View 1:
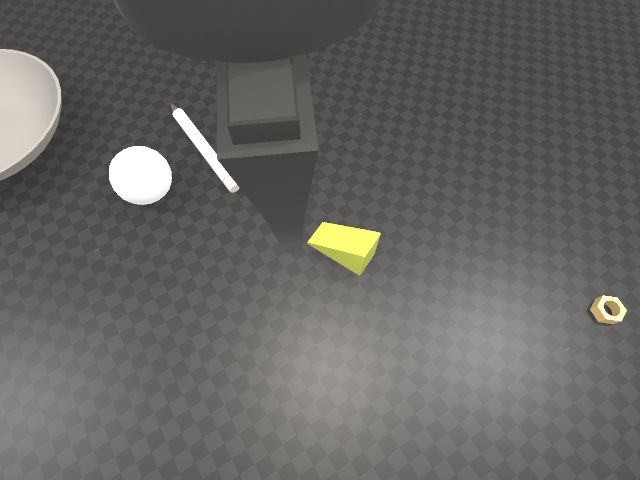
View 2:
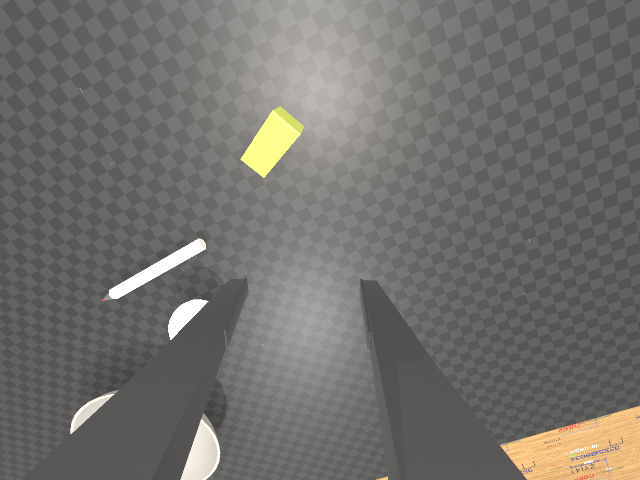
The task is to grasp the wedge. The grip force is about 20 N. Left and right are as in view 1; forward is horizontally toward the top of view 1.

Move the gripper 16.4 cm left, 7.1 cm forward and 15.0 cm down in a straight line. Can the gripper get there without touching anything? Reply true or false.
false
